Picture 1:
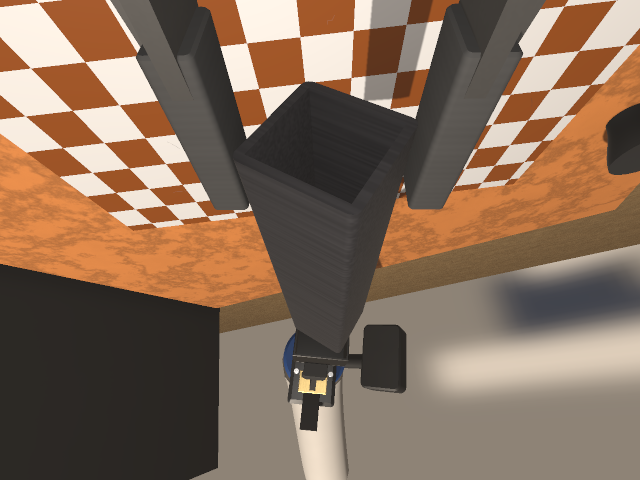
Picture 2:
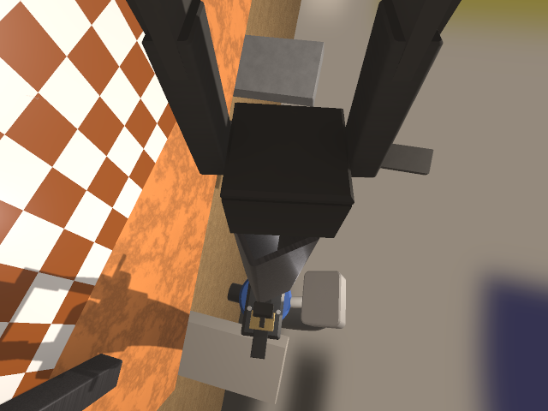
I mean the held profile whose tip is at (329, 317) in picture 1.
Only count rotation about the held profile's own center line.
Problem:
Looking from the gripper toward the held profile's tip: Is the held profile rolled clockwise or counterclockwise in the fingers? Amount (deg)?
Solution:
Clockwise, 31°
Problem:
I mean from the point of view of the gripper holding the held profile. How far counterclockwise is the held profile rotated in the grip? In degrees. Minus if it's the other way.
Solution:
-31
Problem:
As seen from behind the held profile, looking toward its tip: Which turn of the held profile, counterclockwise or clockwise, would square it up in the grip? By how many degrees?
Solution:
Counterclockwise, 31°
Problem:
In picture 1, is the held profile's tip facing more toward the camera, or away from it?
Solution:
Away
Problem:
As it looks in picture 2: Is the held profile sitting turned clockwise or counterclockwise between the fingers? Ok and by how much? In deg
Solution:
Counterclockwise, 31°
